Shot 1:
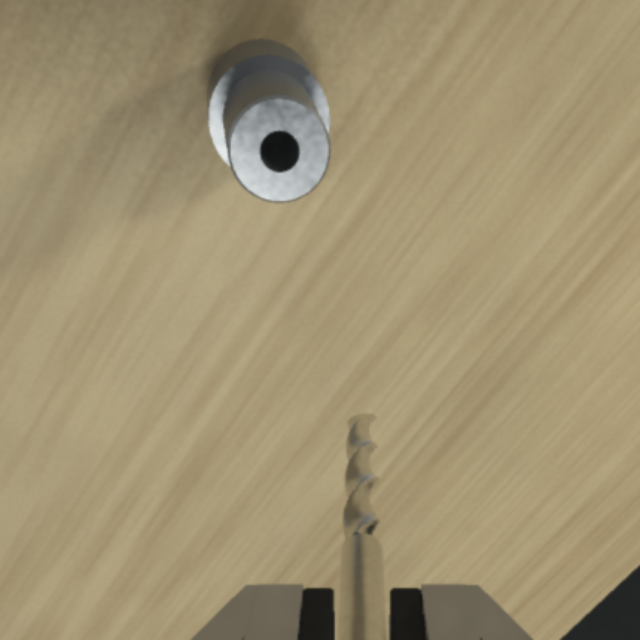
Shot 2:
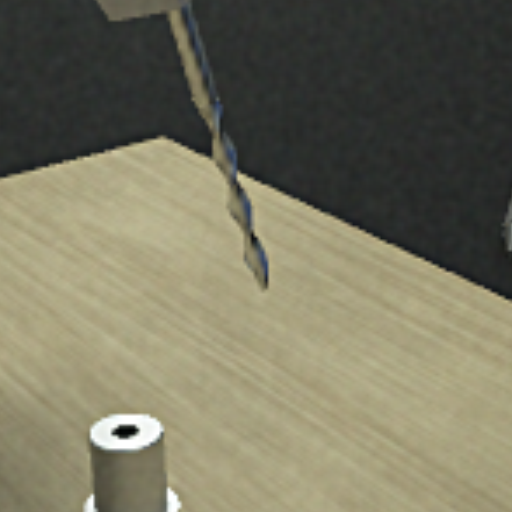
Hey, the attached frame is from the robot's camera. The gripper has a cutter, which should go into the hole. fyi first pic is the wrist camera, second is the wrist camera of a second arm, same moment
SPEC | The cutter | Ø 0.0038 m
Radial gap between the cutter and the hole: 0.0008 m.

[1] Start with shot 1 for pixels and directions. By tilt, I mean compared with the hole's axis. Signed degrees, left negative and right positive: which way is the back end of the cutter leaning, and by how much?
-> -6°

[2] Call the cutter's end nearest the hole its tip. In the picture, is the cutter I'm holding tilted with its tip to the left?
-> No

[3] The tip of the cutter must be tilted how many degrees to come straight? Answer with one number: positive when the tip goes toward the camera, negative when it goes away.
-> +14°

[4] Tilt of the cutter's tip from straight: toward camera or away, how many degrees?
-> Away, 14°

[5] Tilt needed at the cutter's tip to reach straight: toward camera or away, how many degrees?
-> Toward, 14°

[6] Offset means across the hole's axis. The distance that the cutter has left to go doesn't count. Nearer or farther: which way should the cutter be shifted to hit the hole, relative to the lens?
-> Nearer
